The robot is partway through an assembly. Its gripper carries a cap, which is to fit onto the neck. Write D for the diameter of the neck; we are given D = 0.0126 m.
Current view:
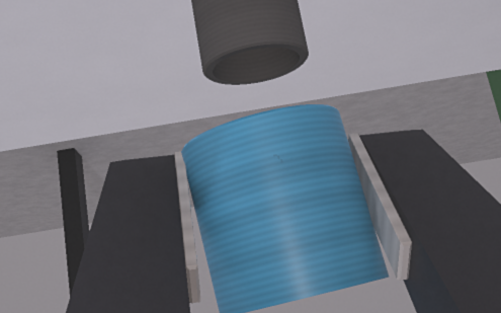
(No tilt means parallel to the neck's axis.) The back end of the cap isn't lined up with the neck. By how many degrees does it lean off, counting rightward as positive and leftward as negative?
+4.7°
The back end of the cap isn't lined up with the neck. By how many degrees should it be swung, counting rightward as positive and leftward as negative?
-4.7°
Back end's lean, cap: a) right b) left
a
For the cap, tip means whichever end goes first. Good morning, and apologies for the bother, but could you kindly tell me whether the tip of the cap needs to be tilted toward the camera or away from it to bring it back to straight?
Away
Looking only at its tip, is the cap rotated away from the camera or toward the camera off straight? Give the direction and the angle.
Toward the camera, 3.3°
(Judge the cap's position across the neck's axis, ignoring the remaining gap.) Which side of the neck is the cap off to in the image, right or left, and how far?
Left, 1.0 mm
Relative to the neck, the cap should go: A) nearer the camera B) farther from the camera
B
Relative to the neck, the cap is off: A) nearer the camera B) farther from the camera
A
